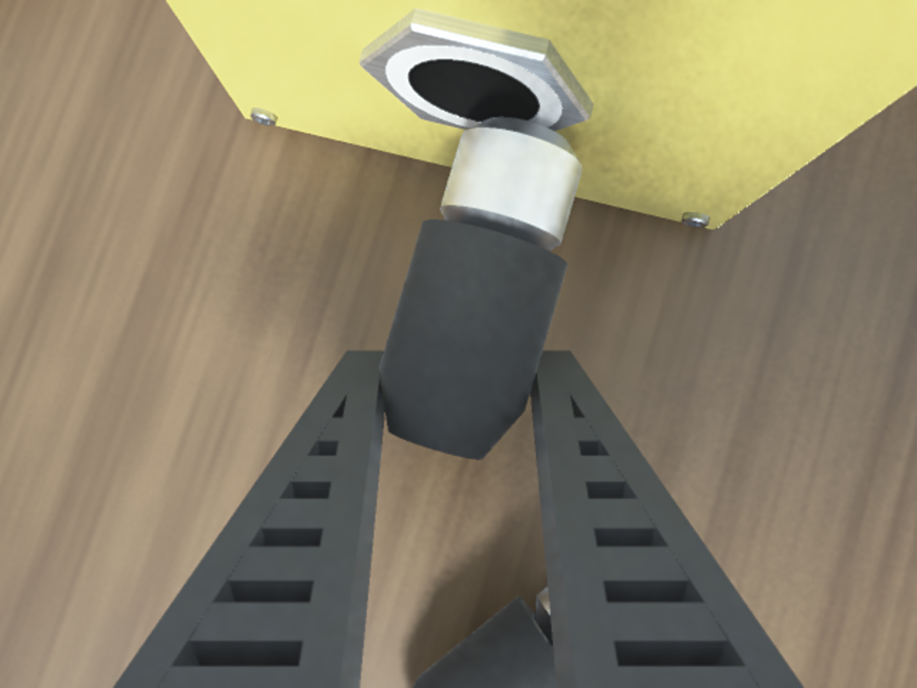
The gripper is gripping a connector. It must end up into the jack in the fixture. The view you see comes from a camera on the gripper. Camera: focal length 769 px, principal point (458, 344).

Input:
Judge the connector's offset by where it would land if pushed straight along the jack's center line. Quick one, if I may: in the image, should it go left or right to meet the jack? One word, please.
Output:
left
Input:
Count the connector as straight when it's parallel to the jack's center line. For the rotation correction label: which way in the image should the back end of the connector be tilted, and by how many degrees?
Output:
Right, 3°
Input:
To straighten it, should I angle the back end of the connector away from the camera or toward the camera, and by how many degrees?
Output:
Toward the camera, 4 degrees
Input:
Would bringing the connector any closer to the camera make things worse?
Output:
No
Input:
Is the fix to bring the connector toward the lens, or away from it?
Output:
Toward the lens, 5 mm.
